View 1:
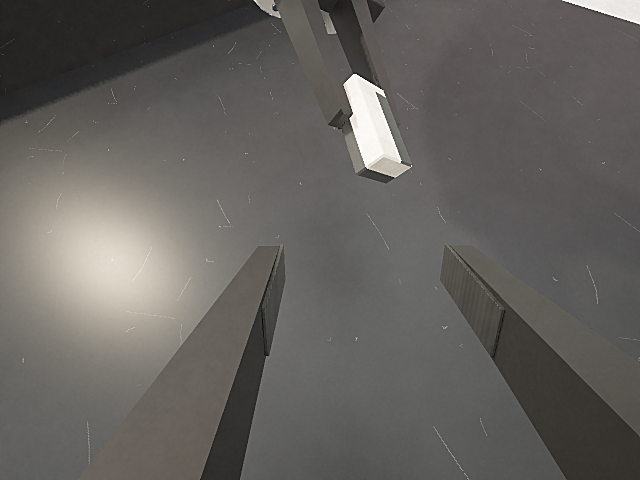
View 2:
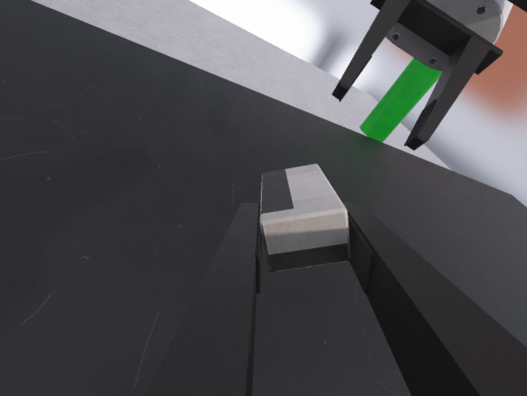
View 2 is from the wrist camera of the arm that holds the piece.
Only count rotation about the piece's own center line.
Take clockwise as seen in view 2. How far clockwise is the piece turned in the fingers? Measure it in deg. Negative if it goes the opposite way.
-10
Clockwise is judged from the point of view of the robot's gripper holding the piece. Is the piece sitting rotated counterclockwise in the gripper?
Yes
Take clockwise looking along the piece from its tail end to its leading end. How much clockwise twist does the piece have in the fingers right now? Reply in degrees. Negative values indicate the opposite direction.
-10
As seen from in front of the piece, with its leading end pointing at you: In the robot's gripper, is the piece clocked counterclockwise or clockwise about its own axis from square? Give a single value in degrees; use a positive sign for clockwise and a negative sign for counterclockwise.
10
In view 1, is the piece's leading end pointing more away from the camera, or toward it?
Toward
